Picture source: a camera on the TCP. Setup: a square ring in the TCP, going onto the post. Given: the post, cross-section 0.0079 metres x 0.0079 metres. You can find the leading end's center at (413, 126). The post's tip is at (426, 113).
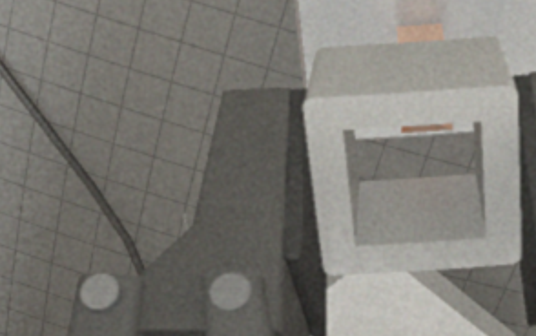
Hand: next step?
It's lined up and straight, so slide it straight on.
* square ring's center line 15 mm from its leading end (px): (416, 174)
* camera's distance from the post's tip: 13.9 cm
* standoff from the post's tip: 2 mm
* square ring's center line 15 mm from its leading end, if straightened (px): (416, 174)
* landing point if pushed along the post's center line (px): (413, 120)
